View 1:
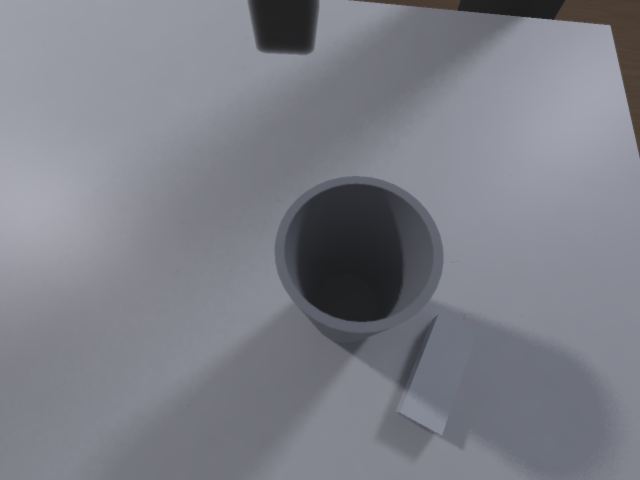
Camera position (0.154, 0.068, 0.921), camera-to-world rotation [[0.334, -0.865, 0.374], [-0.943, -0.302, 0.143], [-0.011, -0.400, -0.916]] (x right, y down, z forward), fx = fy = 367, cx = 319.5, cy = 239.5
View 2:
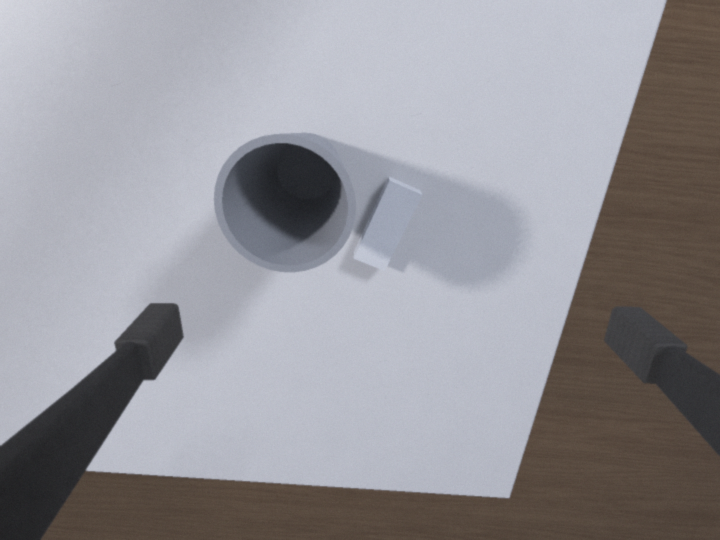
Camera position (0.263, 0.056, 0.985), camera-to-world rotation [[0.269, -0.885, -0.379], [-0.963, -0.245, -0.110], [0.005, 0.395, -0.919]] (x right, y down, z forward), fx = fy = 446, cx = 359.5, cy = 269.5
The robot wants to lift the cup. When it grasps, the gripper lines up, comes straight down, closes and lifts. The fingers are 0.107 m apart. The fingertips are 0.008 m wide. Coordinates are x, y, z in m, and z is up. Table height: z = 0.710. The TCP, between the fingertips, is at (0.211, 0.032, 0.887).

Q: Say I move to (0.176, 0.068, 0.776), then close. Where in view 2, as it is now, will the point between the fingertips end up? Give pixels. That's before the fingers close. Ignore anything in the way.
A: (289, 252)

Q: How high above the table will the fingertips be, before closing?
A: 0.066 m

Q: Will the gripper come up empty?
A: Yes.

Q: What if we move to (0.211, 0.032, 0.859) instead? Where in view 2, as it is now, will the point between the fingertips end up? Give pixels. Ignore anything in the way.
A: (388, 277)

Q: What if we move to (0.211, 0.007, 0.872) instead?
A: (474, 317)

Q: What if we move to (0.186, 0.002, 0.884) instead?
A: (469, 416)

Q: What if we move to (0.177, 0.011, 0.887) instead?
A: (431, 439)

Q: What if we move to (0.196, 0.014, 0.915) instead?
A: (466, 469)

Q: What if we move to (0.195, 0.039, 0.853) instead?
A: (352, 307)

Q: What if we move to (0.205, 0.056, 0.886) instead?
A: (296, 319)

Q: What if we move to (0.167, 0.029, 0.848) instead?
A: (359, 371)
